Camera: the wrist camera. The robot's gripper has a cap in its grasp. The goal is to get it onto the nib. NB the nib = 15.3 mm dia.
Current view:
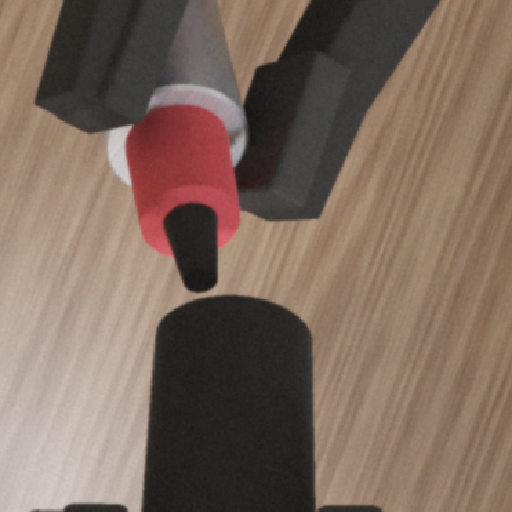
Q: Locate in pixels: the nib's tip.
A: [200, 281]

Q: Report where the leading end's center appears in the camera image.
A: [233, 339]

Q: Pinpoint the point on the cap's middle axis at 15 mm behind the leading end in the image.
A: [230, 450]

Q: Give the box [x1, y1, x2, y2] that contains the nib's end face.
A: [183, 268, 218, 293]

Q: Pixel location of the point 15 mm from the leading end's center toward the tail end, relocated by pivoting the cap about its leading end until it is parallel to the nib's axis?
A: [253, 441]

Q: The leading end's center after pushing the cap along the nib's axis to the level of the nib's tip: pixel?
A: [220, 272]

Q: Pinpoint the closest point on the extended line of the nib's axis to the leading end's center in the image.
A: [212, 347]

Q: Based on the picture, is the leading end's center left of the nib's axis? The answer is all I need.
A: No

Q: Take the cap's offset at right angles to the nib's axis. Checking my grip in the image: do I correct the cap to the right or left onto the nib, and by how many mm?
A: Left, 3 mm

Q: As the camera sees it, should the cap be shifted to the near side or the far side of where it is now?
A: the far side

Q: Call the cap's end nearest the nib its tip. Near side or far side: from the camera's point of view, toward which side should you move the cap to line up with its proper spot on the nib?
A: Far side

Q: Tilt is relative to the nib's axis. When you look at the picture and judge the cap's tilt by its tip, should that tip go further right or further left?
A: The tip should go further left.

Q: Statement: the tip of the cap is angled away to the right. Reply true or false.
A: true

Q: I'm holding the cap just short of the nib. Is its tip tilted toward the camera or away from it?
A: Toward the camera.

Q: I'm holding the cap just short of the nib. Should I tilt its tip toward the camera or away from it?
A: Away from the camera.
